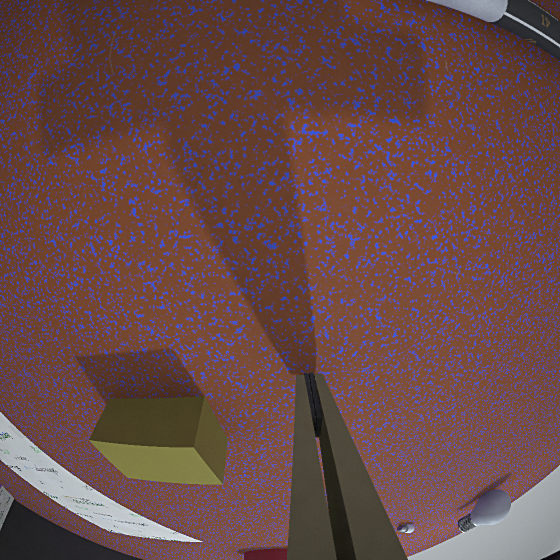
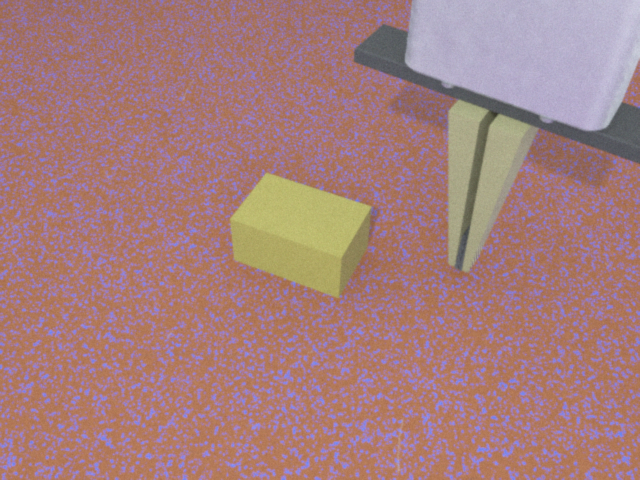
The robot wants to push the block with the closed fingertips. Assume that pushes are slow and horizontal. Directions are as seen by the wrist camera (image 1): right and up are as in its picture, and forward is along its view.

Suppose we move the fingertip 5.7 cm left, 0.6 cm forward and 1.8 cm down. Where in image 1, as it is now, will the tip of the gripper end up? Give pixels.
[165, 410]

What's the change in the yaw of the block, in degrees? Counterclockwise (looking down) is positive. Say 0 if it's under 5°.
14
